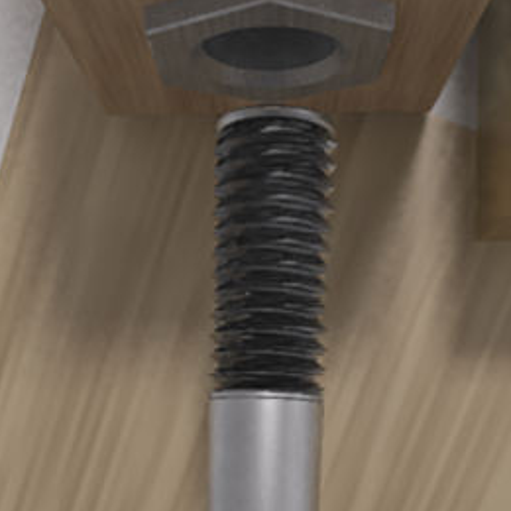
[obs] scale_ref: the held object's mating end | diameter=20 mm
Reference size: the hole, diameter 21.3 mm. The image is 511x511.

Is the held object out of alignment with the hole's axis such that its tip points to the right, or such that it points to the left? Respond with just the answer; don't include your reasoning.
right

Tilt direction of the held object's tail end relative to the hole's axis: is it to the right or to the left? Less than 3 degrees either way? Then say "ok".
ok

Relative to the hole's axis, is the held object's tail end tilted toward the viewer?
yes

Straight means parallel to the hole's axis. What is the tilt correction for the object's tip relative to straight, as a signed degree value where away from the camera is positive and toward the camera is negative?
-3.5°

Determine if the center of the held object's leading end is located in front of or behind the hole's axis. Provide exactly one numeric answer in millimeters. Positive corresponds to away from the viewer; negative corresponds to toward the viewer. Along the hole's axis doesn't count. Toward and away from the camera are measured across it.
0.6

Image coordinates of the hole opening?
(269, 60)

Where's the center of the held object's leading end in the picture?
(276, 126)

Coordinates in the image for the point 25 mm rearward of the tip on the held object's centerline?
(270, 289)

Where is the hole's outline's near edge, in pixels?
(269, 32)

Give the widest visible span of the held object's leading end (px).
113 px

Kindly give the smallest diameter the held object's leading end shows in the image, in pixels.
42 px

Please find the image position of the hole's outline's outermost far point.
(270, 84)

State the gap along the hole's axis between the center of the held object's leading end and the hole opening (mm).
9.4 mm

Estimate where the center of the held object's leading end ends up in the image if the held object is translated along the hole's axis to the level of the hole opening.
(275, 61)
